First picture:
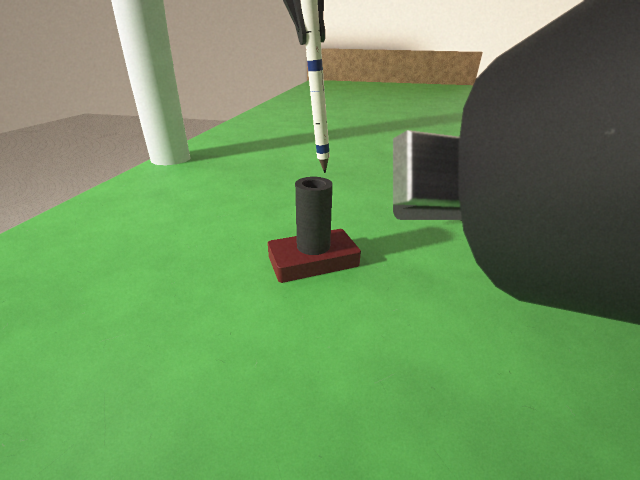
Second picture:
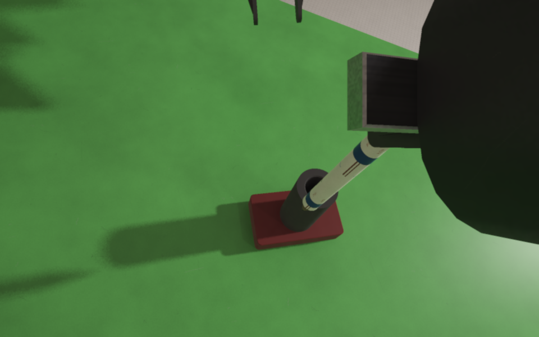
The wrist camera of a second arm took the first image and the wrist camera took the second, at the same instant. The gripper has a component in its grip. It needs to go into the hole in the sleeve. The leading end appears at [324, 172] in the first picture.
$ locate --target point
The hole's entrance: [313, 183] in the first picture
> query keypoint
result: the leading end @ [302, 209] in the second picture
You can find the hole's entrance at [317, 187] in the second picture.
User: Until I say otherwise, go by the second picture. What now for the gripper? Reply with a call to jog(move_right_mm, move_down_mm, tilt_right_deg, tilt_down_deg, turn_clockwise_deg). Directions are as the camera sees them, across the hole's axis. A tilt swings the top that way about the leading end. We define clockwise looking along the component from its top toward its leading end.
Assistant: jog(11.6, -16.7, -7, 1, 0)
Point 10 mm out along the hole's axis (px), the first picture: [314, 170]
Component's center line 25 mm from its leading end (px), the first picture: [322, 142]
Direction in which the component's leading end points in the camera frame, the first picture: [0.10, 0.83, 0.55]
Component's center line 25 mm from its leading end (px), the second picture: [318, 195]
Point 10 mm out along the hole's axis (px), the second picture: [322, 181]
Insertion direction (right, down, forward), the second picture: [-0.17, 0.44, 0.88]
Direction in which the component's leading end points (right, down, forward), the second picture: [-0.28, 0.44, 0.86]
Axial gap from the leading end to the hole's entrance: 1.7 mm
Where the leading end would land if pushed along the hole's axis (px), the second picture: [301, 210]
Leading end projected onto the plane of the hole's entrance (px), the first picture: [324, 174]
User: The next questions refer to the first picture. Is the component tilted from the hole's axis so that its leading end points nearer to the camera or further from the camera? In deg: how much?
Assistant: Further, 1.8 deg
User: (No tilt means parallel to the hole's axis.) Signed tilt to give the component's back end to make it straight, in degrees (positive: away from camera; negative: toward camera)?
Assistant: +1.8°
